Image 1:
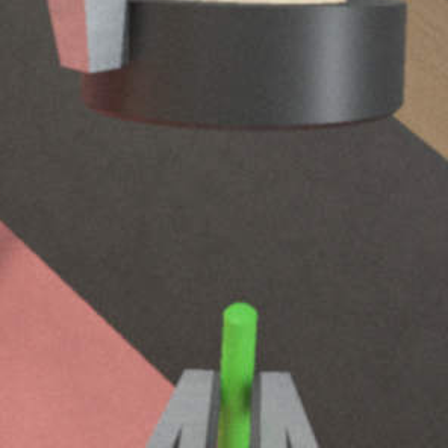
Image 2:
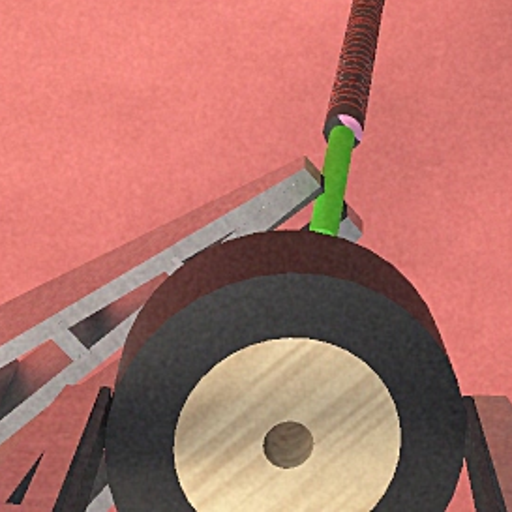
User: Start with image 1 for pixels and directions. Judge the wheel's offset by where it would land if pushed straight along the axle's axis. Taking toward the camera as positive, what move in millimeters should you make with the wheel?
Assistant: -0.8 mm

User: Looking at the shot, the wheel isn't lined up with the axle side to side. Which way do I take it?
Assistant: Right

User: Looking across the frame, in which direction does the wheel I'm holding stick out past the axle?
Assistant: To the left.

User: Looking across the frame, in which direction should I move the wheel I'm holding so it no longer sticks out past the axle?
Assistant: To the right.

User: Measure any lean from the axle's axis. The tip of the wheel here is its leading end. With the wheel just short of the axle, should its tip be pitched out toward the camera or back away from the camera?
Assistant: Back away from the camera

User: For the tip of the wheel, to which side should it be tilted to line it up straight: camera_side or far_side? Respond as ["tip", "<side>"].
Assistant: ["tip", "far_side"]
